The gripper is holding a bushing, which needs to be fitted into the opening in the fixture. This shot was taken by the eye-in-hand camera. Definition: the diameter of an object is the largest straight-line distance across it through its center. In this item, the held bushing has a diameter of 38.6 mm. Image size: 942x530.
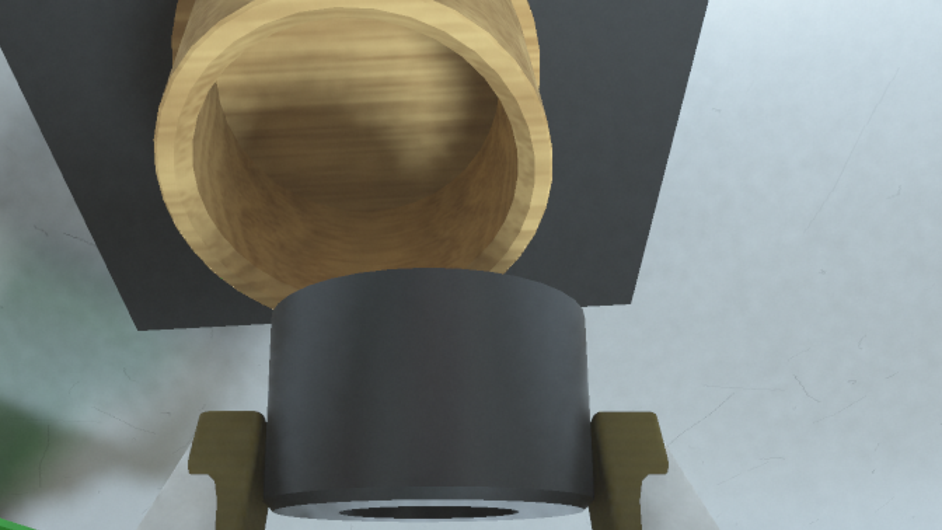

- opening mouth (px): (358, 191)
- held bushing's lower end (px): (428, 328)
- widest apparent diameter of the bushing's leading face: 312 px
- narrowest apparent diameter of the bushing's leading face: 100 px
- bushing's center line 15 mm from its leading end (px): (428, 446)
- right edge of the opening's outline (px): (518, 190)
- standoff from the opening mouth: 19.1 mm
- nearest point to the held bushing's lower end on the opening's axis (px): (356, 289)
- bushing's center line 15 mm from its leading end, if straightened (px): (434, 423)
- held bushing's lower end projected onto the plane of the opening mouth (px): (421, 232)
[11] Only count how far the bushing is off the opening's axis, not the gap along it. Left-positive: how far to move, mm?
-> 8.6 mm
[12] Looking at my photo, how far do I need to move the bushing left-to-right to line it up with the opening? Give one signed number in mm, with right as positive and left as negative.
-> -8.6 mm
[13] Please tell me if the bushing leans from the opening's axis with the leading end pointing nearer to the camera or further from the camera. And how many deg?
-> 26° nearer
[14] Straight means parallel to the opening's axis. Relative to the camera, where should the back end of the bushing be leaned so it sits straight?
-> Toward the camera
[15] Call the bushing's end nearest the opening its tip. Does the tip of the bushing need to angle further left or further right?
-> Further left
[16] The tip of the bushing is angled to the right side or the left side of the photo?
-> It is angled to the right side.
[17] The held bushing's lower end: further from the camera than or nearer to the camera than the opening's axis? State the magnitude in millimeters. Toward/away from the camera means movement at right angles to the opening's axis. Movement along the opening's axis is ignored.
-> 6.8 mm further
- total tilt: 26°
